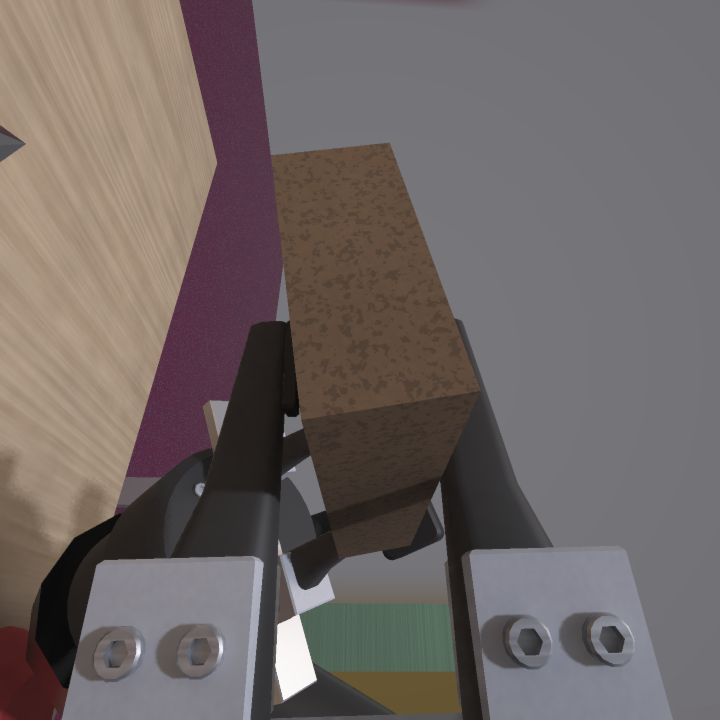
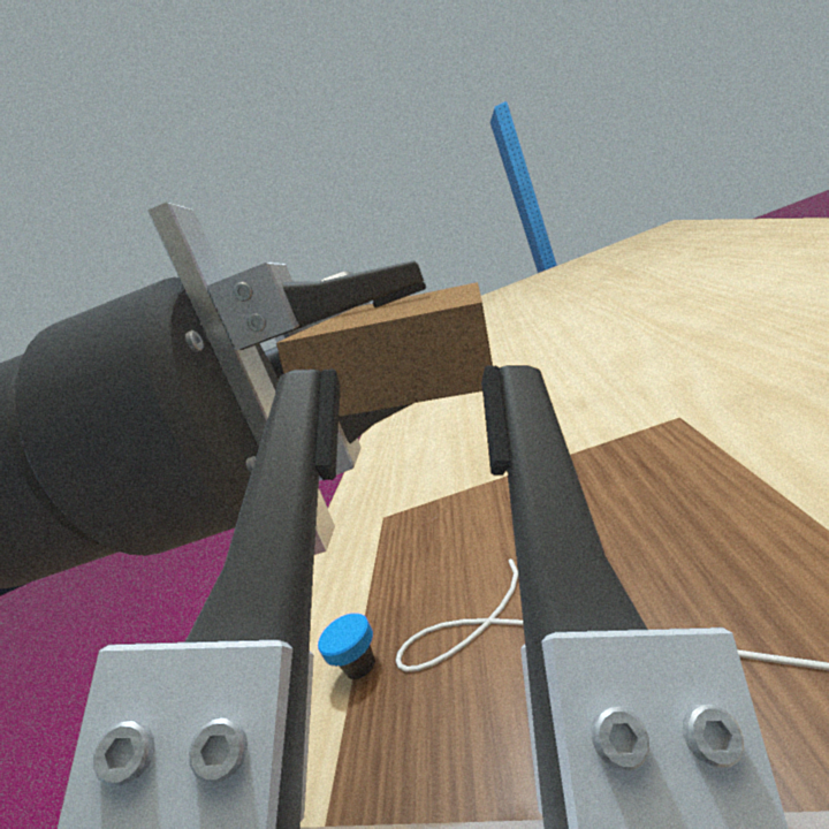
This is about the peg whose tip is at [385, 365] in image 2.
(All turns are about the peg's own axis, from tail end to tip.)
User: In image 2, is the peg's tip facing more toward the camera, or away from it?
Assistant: toward
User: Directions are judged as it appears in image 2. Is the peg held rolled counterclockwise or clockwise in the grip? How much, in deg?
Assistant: 9° clockwise
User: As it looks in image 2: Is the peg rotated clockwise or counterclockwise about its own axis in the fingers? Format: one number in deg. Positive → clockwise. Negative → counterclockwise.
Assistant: 9
